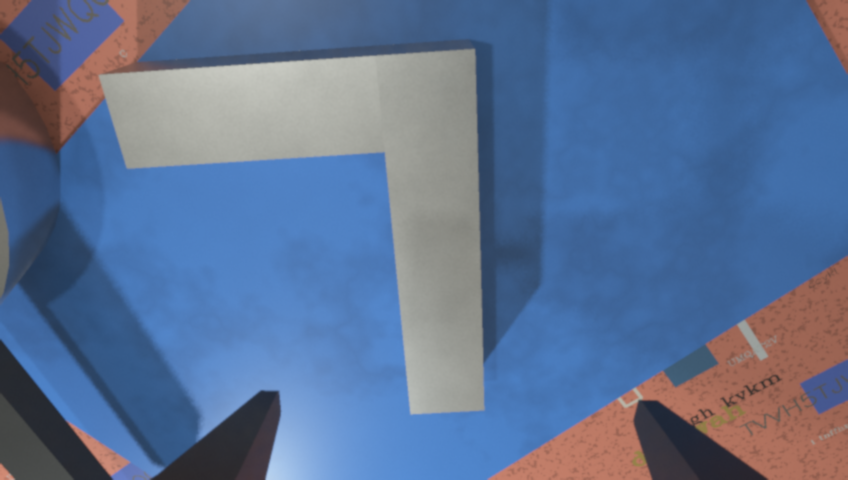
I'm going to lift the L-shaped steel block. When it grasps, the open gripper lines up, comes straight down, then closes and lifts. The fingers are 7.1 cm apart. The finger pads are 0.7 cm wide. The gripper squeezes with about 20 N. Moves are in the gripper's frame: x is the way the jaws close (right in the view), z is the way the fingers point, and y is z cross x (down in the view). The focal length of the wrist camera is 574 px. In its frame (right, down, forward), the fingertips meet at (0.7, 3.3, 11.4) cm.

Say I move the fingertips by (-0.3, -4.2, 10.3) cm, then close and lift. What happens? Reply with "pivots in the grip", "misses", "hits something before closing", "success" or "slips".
hits something before closing

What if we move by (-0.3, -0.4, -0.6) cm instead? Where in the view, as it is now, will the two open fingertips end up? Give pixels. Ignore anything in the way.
(258, 404) and (636, 413)

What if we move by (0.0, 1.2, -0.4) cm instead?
(280, 459) and (631, 467)

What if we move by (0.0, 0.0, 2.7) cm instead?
(305, 324) and (598, 332)

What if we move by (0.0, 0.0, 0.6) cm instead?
(287, 380) and (625, 388)

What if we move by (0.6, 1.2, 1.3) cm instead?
(325, 403) and (634, 411)

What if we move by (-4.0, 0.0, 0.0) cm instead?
(76, 396) and (435, 404)
